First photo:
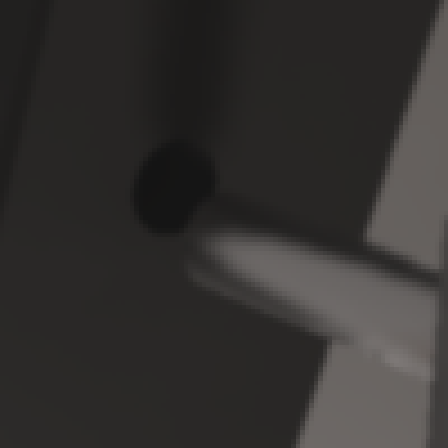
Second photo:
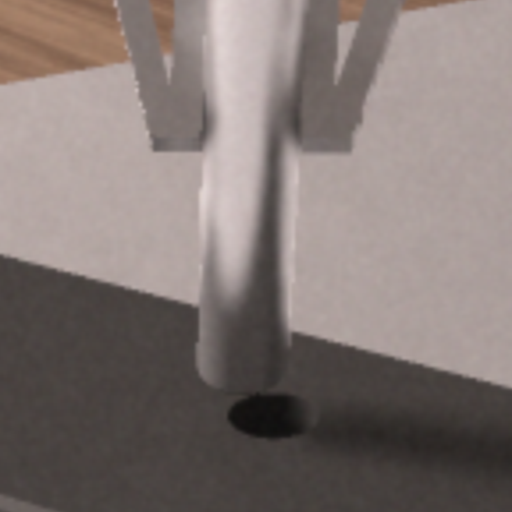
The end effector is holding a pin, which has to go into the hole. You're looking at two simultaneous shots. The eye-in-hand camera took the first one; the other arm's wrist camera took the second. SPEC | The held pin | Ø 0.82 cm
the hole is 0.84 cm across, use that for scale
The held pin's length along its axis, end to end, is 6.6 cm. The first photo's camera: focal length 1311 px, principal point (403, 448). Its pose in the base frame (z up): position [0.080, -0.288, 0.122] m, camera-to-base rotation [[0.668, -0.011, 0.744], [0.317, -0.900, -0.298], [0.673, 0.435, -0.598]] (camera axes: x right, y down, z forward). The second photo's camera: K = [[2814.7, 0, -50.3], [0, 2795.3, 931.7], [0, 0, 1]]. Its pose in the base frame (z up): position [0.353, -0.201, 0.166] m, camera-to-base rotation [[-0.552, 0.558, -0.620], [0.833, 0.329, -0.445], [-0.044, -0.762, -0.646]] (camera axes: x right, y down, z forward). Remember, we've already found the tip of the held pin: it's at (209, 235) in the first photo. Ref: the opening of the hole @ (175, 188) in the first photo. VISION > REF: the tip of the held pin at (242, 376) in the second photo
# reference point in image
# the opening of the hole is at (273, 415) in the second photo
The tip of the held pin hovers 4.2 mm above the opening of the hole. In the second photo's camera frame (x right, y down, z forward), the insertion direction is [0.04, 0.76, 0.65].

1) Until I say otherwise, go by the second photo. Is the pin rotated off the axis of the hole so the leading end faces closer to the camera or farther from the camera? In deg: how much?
8° farther
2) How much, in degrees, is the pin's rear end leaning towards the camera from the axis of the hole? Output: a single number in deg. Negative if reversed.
8
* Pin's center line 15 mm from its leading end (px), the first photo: (344, 287)
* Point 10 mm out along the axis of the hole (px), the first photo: (247, 228)
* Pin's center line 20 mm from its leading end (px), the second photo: (249, 189)
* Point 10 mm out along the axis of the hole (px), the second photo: (276, 318)
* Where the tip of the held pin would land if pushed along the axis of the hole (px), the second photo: (241, 416)
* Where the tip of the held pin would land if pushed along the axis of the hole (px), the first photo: (181, 218)
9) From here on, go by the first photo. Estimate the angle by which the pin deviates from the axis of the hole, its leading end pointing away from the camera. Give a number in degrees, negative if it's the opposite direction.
-6
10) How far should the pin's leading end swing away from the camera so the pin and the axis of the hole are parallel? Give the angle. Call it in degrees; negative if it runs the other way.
6
